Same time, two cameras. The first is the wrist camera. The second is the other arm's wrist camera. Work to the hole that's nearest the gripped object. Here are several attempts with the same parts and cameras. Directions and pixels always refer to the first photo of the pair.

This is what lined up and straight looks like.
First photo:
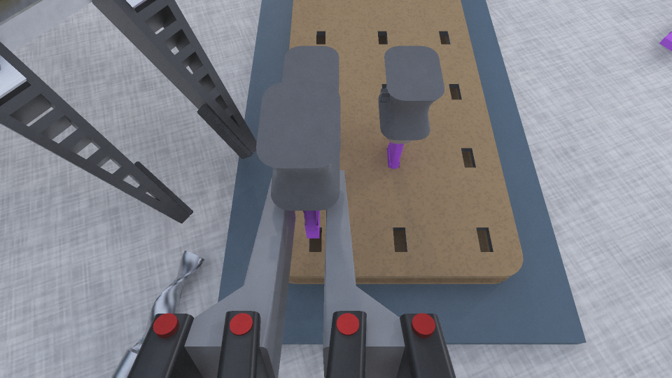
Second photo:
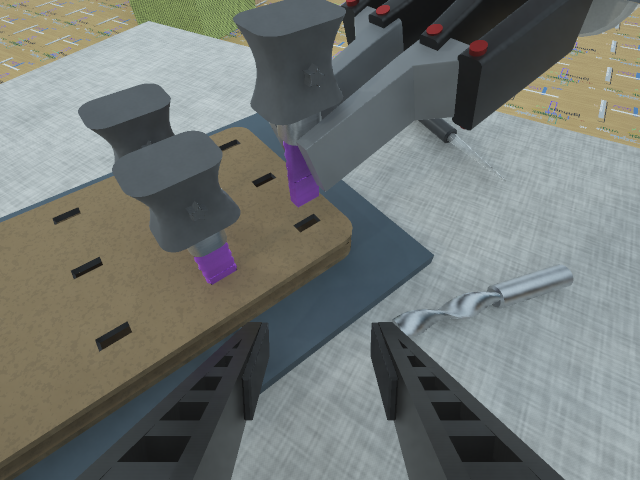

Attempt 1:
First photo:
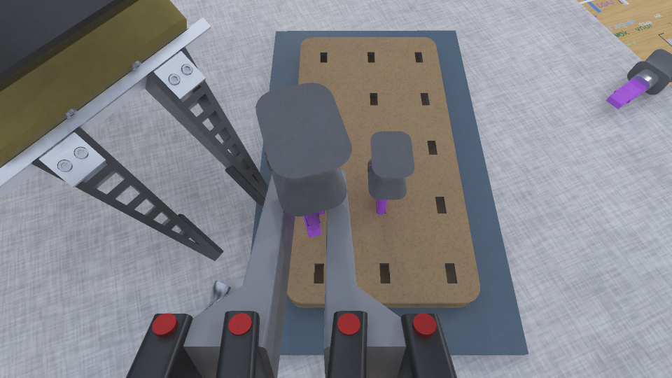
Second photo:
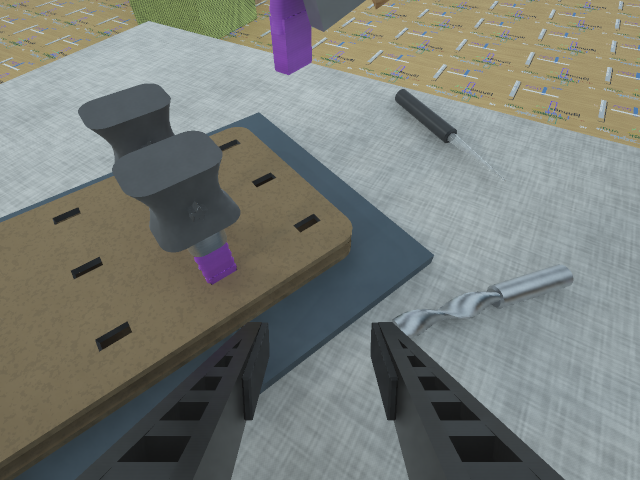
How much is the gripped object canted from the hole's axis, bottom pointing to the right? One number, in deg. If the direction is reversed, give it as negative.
-1
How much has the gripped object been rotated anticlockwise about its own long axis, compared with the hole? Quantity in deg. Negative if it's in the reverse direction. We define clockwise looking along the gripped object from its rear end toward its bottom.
17
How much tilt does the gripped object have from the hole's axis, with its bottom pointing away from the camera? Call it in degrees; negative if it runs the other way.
3
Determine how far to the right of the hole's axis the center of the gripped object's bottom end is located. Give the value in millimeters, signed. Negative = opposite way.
0
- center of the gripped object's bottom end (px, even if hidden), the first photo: [311, 224]
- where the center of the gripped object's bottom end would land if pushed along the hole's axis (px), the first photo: [318, 272]
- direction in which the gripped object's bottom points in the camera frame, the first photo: [-0.02, 0.44, 0.90]

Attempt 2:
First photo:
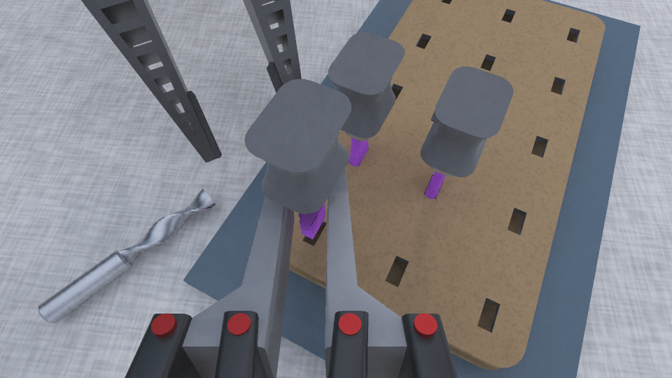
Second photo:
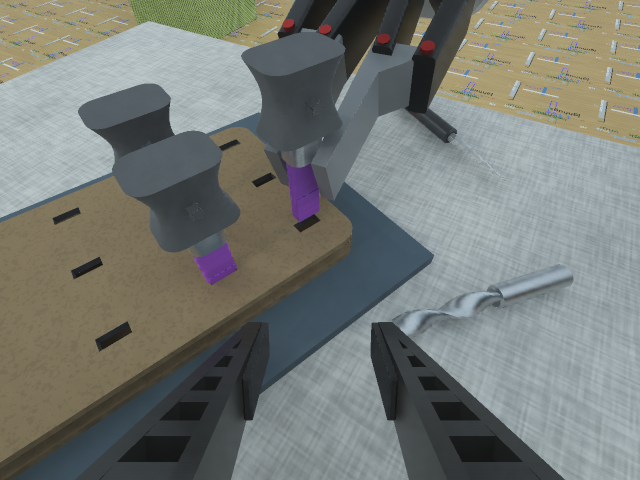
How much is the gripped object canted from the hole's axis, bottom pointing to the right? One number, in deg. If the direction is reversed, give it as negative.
0
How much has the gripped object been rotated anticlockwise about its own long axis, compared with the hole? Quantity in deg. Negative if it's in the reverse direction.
0
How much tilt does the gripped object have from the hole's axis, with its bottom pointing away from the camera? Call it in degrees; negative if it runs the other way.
0
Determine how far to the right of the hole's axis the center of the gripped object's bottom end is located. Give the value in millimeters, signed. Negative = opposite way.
0
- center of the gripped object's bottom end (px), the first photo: [314, 225]
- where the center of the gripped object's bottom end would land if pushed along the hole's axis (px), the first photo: [314, 231]
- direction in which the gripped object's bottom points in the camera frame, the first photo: [0.00, 0.48, 0.88]

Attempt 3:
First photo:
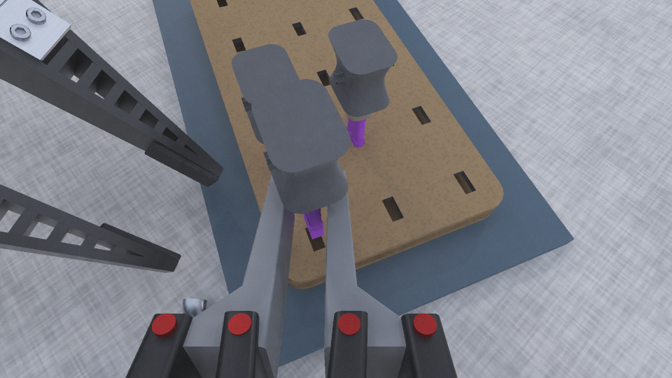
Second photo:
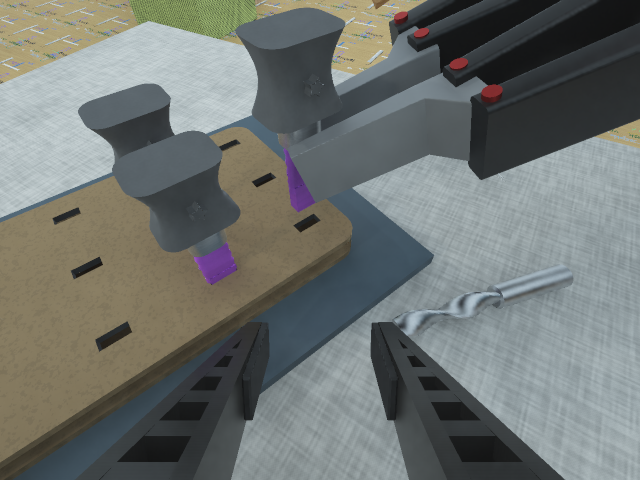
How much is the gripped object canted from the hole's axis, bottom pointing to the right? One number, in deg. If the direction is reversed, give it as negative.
0
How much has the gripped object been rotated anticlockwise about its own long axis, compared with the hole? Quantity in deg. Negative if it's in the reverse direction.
0
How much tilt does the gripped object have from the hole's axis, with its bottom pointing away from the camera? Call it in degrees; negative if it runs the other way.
0
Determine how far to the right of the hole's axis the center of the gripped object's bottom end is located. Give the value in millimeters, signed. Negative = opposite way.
0
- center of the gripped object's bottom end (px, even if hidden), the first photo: [313, 225]
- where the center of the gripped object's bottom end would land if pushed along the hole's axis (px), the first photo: [314, 237]
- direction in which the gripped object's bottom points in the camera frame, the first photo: [0.00, 0.48, 0.88]

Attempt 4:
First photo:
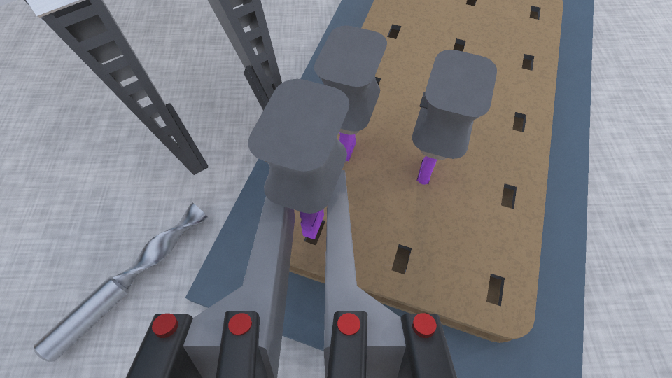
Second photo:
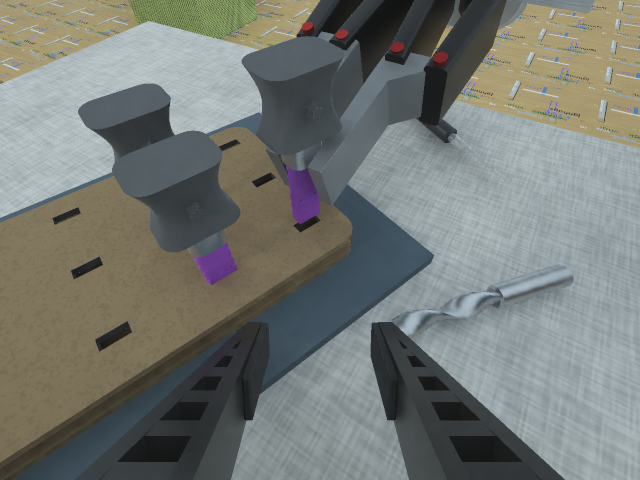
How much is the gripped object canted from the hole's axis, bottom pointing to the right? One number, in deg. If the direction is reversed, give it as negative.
0
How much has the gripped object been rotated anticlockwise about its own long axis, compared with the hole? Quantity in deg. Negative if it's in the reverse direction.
0
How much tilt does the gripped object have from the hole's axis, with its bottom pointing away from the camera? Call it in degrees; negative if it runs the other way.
0
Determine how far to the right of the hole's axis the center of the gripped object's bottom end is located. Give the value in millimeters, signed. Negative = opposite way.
0
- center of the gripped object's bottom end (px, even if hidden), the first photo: [313, 226]
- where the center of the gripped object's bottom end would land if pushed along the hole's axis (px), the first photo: [314, 230]
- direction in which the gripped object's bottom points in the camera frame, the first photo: [0.00, 0.48, 0.88]

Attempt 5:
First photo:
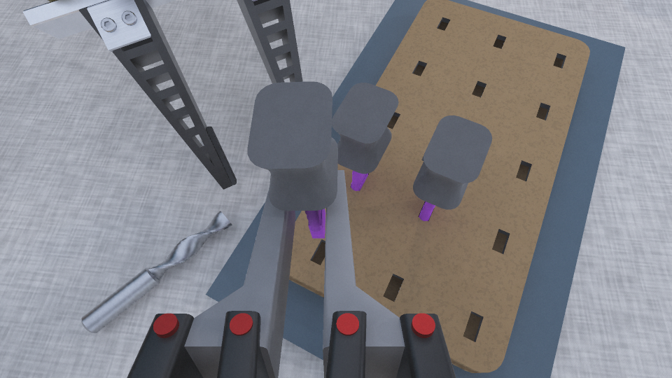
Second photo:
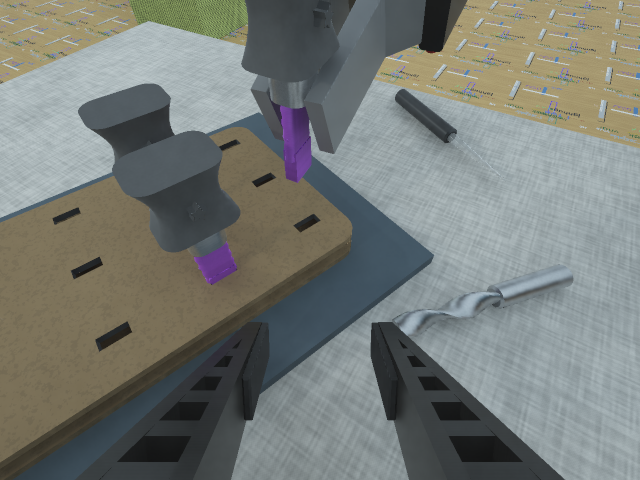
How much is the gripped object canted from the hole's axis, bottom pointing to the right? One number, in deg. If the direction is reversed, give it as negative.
3
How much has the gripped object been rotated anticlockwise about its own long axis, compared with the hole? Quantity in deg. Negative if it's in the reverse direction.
26
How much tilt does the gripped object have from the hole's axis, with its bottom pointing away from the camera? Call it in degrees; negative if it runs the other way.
-2
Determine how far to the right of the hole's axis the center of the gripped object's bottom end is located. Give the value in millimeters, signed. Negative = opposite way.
1
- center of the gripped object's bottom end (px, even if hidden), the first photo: [319, 225]
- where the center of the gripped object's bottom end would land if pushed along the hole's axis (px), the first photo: [322, 248]
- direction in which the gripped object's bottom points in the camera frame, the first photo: [0.07, 0.48, 0.88]
